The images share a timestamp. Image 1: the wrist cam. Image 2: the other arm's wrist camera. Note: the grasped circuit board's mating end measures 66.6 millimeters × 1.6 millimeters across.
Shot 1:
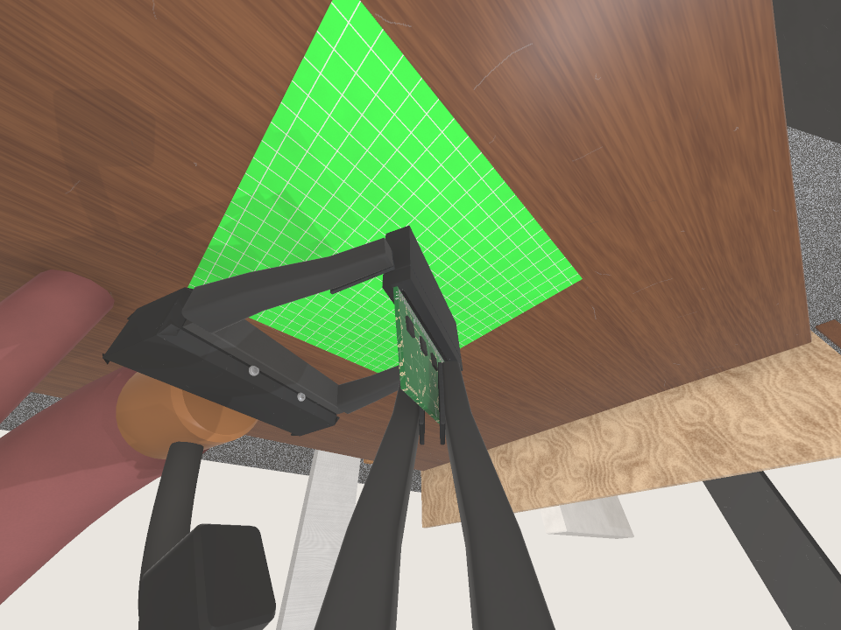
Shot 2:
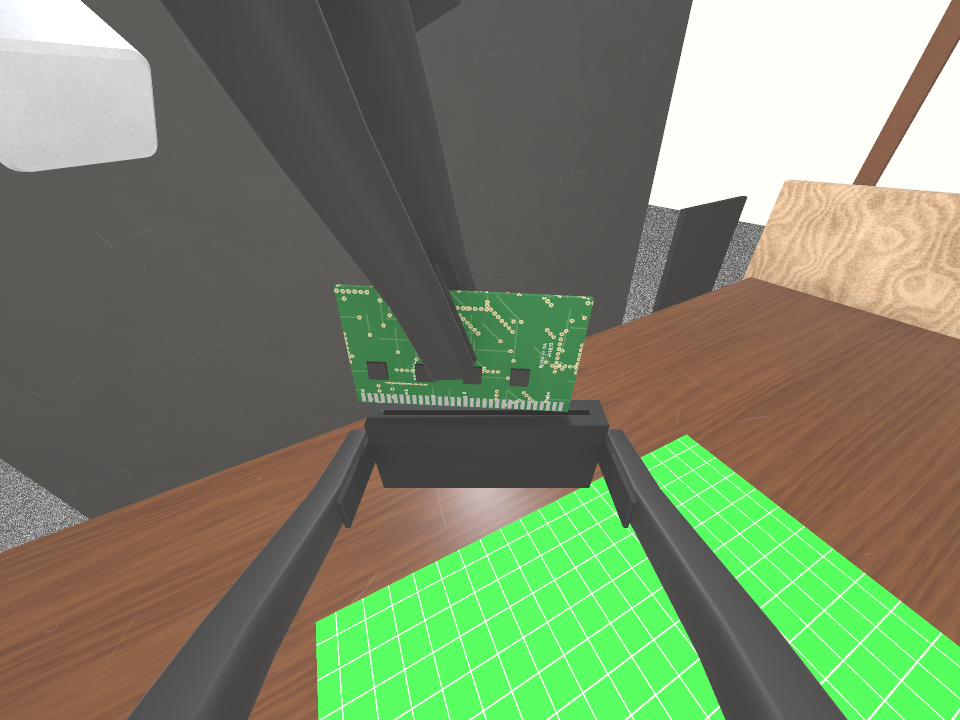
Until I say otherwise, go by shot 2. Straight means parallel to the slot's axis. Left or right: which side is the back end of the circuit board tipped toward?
Right
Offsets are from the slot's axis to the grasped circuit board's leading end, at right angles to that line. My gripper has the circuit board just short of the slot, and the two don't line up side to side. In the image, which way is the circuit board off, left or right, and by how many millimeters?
Left, 7 mm
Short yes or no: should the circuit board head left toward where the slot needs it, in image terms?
No
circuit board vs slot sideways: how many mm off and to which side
7 mm, left
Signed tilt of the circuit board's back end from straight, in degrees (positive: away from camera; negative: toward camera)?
+4°
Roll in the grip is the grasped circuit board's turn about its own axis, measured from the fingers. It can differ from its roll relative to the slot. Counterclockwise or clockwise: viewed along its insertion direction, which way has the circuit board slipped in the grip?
It has slipped counterclockwise in the grip.
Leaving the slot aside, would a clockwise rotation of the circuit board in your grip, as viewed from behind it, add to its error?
No
